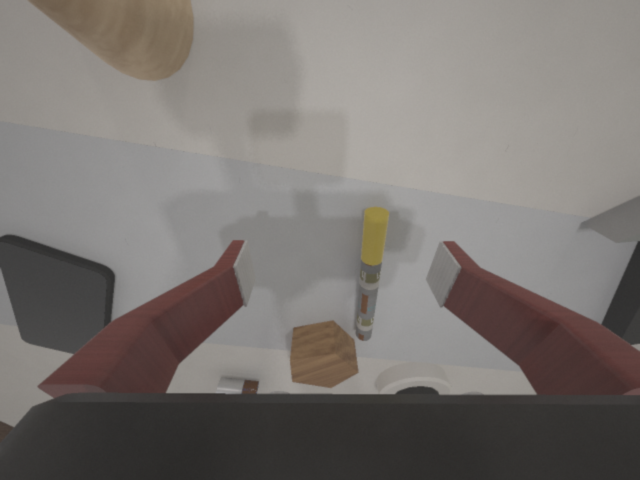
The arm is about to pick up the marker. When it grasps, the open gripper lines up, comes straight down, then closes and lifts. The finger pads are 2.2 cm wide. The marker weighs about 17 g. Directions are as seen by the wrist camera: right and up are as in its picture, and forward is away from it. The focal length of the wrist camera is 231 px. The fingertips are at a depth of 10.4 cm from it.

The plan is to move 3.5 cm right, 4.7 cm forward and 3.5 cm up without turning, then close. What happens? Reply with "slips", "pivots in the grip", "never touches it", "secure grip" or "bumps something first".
secure grip
